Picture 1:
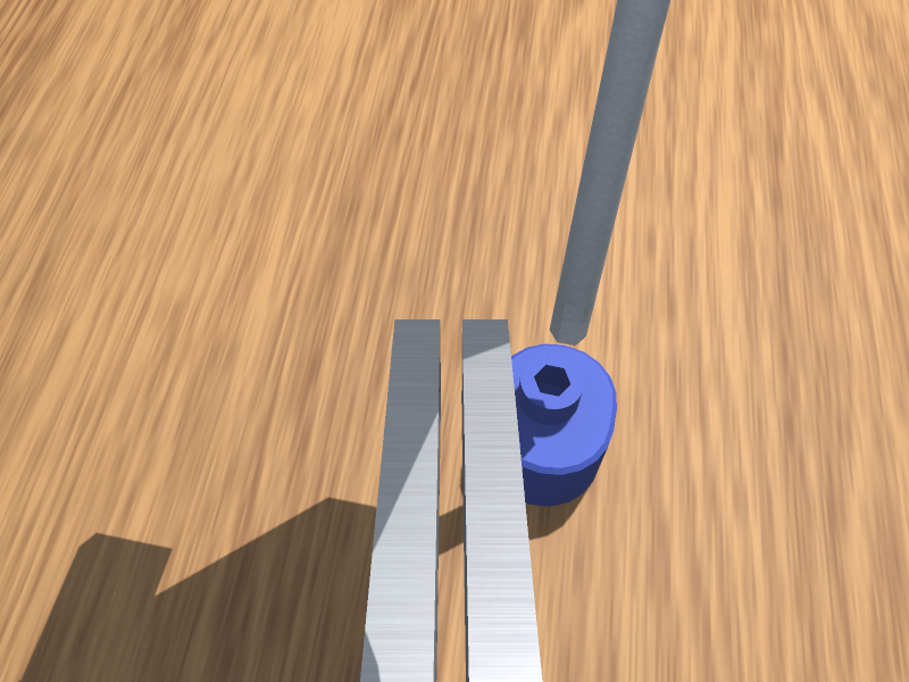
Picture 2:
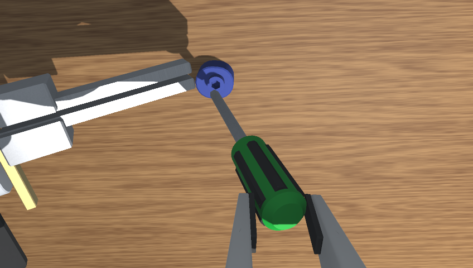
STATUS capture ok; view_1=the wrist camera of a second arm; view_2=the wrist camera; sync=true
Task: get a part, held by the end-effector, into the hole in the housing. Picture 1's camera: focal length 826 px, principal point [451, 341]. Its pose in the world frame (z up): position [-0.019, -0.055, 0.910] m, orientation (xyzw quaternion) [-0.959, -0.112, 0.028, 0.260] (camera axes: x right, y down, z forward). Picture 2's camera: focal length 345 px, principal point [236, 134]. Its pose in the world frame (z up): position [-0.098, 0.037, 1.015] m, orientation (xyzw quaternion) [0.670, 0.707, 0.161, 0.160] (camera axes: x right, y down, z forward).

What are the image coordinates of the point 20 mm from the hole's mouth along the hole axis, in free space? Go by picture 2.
[214, 93]

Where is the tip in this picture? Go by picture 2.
[214, 93]

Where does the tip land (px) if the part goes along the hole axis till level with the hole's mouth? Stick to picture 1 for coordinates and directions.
[555, 381]

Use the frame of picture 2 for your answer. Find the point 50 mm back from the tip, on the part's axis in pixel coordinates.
[231, 122]

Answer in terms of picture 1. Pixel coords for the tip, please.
[567, 334]

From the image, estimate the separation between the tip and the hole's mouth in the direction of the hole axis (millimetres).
18 mm

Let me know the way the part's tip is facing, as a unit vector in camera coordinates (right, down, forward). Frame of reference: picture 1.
[-0.07, 0.71, 0.70]

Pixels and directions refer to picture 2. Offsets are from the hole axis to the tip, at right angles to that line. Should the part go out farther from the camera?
No

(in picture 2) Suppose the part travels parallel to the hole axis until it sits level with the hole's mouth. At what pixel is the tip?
[215, 85]

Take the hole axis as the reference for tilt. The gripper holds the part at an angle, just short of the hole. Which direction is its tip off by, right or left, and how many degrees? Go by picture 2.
Left, 15 degrees

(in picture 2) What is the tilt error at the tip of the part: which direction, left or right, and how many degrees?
Left, 15°

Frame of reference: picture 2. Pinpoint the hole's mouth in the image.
[215, 84]

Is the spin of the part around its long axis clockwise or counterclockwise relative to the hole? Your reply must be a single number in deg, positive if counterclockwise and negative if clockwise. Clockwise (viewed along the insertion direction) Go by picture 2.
2

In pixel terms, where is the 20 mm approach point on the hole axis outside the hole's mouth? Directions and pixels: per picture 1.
[564, 327]

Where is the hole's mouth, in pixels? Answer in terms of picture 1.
[552, 380]

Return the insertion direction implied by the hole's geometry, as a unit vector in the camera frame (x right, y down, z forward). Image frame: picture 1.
[0.00, 0.50, 0.86]

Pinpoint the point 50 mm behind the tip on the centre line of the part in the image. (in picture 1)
[627, 70]
